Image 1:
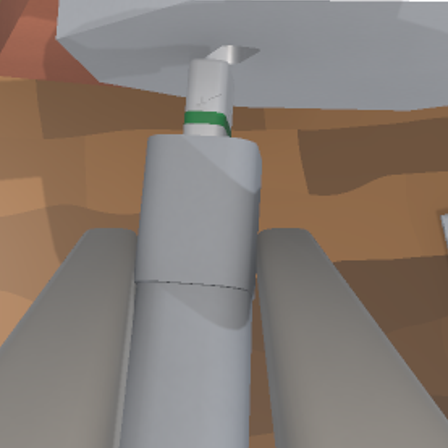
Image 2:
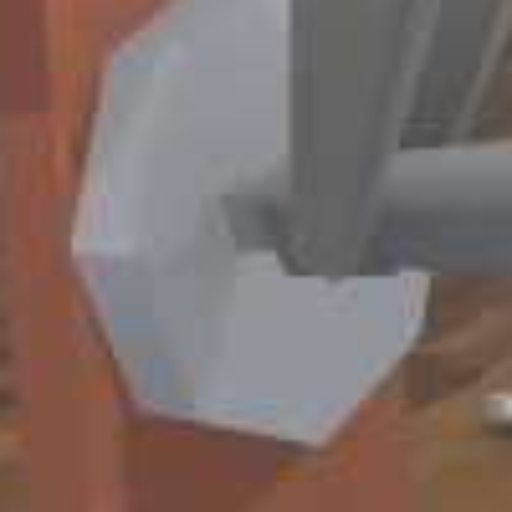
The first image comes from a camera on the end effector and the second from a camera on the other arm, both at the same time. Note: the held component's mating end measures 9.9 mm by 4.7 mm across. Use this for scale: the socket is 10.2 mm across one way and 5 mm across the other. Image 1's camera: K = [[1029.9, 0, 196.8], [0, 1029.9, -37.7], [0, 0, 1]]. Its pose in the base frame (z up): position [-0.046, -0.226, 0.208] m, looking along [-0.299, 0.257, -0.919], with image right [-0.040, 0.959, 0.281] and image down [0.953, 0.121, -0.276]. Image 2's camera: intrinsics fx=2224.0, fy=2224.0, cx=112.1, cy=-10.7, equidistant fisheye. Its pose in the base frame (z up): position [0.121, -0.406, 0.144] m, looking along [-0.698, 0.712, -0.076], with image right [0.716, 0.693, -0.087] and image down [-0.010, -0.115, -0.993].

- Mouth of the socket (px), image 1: [230, 55]
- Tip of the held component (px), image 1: [212, 71]
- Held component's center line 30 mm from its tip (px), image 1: [191, 335]
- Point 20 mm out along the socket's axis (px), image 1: [225, 223]
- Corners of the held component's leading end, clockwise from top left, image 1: [189, 58], [227, 59], [234, 83], [199, 82]
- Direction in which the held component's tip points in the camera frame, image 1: [0.08, -0.92, 0.39]
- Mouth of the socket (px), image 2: [242, 216]
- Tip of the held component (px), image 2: [243, 213]
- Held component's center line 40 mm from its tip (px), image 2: [479, 208]
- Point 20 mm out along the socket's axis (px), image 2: [361, 225]
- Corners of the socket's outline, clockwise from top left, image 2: [227, 182], [251, 175], [257, 250], [233, 257]
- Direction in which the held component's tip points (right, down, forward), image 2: [-0.66, 0.09, 0.75]
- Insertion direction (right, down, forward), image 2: [-0.72, 0.01, 0.70]
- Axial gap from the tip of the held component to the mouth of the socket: 2.5 mm
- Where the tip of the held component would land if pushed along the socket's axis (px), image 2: [229, 212]
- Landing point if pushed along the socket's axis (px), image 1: [213, 51]

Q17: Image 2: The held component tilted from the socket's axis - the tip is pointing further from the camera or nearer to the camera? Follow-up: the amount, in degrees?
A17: Further, 5°

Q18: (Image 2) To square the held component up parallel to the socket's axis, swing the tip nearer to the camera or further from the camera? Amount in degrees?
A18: Nearer, 5°

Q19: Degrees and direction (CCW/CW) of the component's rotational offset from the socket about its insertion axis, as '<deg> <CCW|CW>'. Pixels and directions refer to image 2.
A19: 24 CCW

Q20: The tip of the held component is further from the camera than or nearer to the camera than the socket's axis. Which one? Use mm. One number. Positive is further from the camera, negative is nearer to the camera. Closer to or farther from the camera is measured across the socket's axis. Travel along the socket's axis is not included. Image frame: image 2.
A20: -2.7

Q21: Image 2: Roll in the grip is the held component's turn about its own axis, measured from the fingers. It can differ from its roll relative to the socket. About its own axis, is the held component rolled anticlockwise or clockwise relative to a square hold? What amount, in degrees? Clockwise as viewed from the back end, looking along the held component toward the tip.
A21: Anticlockwise, 7°

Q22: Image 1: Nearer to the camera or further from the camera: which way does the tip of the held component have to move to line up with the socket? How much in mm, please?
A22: Further, 1.7 mm
